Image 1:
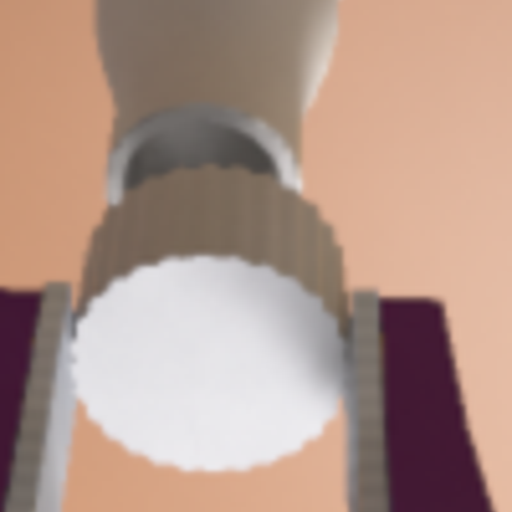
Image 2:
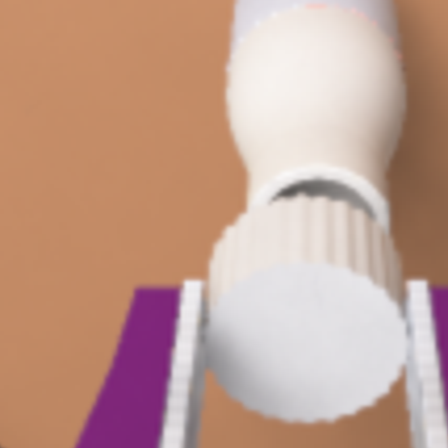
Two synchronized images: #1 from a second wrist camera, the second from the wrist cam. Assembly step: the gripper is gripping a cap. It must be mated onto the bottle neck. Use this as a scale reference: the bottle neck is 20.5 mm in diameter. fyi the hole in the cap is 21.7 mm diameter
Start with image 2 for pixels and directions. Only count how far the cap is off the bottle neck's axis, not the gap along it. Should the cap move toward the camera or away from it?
away
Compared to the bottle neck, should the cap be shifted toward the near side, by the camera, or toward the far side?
Toward the far side, 1.2 mm.
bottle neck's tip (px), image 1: [202, 191]
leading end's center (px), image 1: [214, 275]
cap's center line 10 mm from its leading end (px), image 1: [210, 339]
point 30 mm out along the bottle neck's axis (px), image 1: [187, 378]
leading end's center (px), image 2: [305, 276]
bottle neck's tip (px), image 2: [318, 229]
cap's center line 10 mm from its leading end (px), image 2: [305, 323]
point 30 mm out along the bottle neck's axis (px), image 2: [320, 365]
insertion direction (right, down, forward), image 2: [0.00, -0.54, 0.84]
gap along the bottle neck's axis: 13.0 mm
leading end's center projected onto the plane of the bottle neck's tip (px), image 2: [305, 222]
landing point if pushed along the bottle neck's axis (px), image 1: [219, 201]
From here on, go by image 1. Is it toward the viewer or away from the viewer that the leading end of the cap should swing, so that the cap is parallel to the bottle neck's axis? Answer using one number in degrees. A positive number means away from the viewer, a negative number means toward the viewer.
0
